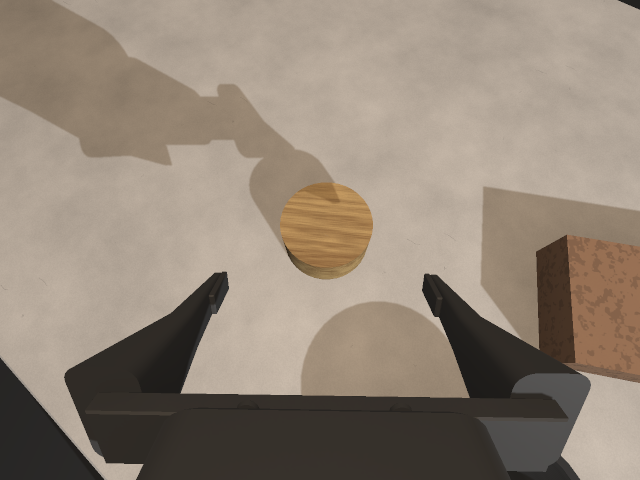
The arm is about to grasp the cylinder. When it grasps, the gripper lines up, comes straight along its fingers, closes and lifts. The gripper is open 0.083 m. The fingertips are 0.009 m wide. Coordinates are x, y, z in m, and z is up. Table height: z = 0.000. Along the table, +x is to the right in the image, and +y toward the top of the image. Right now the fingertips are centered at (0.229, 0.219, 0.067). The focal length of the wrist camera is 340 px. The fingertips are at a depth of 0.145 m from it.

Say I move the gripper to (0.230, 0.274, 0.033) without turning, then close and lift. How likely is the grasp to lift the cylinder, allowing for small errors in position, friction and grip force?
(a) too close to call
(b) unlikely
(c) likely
b

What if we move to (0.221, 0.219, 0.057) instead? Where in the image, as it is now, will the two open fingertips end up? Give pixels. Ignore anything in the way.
(216, 285) and (399, 287)

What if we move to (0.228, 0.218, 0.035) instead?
(242, 297) and (404, 299)

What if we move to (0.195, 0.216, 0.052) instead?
(163, 294) and (342, 296)
